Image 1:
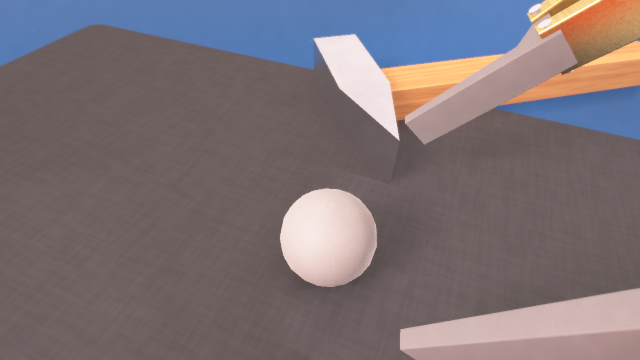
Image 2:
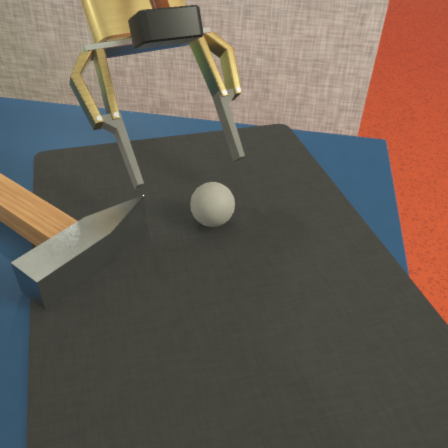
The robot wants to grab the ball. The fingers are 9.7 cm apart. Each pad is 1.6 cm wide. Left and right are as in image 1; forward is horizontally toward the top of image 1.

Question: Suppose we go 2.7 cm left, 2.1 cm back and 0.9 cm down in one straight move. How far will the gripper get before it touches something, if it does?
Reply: All the way
